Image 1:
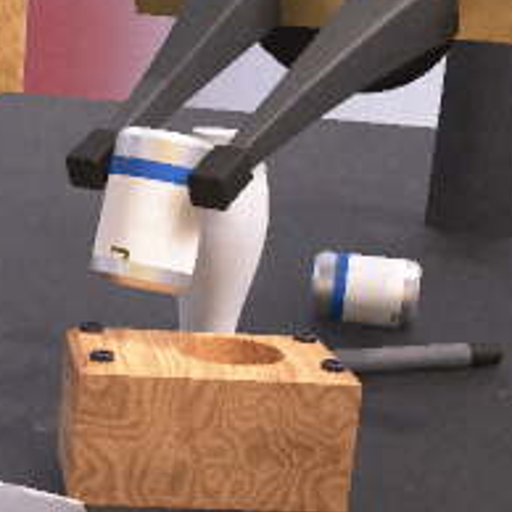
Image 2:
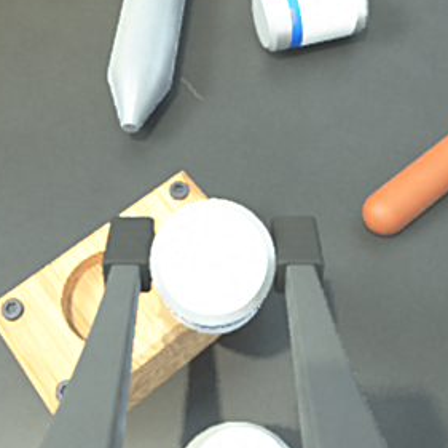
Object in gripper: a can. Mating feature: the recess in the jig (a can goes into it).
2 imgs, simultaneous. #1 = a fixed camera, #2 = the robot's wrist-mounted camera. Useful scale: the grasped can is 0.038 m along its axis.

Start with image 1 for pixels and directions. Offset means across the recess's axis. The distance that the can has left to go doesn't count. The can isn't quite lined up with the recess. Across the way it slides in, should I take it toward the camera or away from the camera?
toward

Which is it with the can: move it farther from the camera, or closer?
Move it closer to the camera, 13 mm.

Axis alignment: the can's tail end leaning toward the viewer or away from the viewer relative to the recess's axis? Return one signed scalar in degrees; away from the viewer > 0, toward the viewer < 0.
11.5

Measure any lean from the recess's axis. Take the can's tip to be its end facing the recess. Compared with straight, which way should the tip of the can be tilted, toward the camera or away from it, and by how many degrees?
Away from the camera, 11.5°

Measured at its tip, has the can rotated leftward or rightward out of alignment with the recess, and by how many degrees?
Leftward, 6.4°

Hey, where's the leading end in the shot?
(137, 286)

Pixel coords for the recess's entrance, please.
(229, 350)

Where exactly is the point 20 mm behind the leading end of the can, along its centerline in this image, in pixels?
(154, 206)

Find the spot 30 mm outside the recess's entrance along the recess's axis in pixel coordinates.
(241, 226)

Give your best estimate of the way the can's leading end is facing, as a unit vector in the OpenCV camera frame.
[-0.20, 0.98, 0.05]

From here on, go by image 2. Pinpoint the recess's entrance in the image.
(111, 296)

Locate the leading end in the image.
(213, 281)

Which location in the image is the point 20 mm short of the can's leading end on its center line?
(213, 271)

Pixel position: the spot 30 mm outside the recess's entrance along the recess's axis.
(95, 251)

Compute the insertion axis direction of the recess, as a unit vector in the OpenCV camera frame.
[0.00, 0.54, 0.84]

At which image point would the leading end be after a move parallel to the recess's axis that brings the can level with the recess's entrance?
(213, 296)

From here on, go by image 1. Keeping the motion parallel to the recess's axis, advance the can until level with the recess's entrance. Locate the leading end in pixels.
(134, 329)
